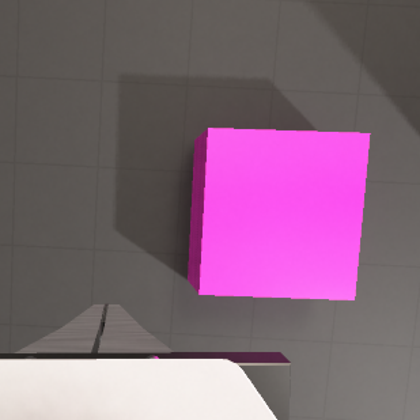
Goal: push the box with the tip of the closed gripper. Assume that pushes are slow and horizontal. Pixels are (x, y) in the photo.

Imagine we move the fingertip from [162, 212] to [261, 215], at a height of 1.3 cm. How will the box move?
It slides along with almost no turn.
